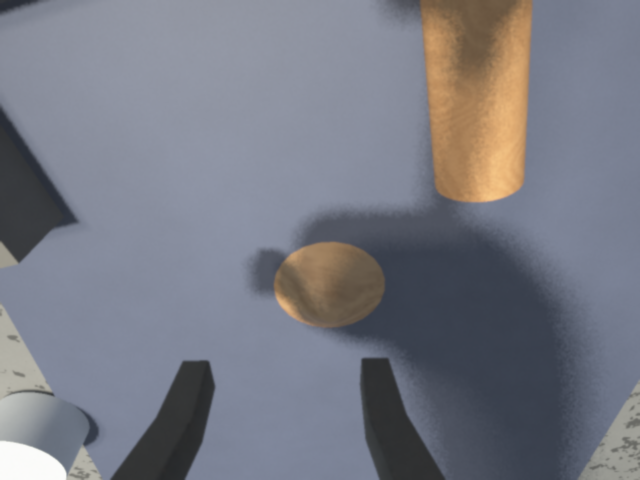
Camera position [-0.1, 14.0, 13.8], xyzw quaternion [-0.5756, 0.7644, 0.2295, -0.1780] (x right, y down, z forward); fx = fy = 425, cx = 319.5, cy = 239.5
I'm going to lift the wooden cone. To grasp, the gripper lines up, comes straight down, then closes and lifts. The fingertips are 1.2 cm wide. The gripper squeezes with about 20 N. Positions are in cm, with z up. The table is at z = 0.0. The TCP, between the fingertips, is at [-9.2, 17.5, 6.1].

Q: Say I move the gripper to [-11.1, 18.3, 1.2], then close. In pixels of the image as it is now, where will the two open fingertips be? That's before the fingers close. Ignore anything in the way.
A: [237, 310] and [339, 308]

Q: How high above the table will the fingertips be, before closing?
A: 1.2 cm

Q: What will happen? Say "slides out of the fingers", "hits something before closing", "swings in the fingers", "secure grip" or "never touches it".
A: hits something before closing
